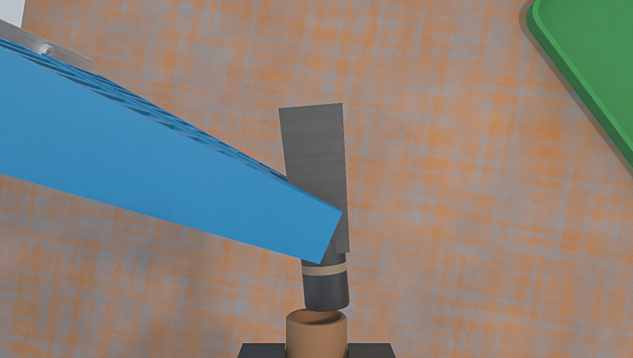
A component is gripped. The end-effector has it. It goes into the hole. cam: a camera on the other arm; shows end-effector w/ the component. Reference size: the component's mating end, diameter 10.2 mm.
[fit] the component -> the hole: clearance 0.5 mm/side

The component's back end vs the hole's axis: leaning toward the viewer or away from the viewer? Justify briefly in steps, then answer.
If it were straight, the component would be seen about 73° from end-on
It's seen about 75° from end-on
Its back end leans 75 - 73 = 2° away from the viewer, so its tip points toward the viewer
=> Away

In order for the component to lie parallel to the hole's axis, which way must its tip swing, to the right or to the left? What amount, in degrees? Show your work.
Tip at [327, 305]
30 mm back along its center line: [316, 173]
If it were straight, that would be at [327, 173]
The difference has a component of 11.4 px to the left
At about 4.48 px/mm, that's 11.4 / 4.48 = 2.5 mm
Its back end leans asin(2.5 / 30) = 5° that way, so its tip points to the right
=> 5 degrees left

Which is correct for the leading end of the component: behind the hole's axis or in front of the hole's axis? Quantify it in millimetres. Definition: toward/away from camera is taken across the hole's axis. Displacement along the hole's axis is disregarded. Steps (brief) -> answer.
Tip at [327, 305], hole at [316, 316]
Gap along the axis ≈ 2.2 mm
Pushed straight in, it lands at [327, 315]
Its miss has a component of 1.2 px away from the viewer
Scale that way ≈ 1.4 px/mm
Offset = 1.2 / 1.4 = 0.9 mm
=> 0.9 mm behind

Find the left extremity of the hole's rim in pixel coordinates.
[291, 316]

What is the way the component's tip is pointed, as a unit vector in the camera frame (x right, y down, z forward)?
[0.08, 1.00, 0.04]

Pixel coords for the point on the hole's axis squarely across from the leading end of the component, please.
[316, 306]

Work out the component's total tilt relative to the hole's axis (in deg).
5
